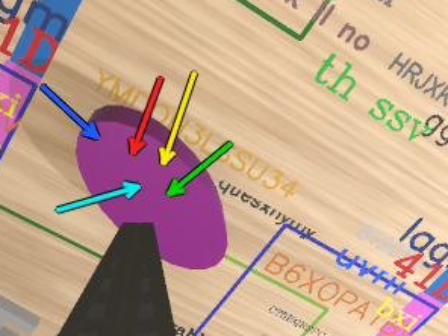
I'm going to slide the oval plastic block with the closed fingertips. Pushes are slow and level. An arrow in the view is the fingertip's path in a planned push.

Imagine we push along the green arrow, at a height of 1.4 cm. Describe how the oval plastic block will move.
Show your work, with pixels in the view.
The push goes from (229, 144) to (169, 193).
In the view, it goes mostly left.
The center of mass is at (155, 188).
The push's line passes below the center of mass.
Pushing left, below the center of mass, turns it clockwise.
Answer: It slides, and turns clockwise by about 20° (seen from above).
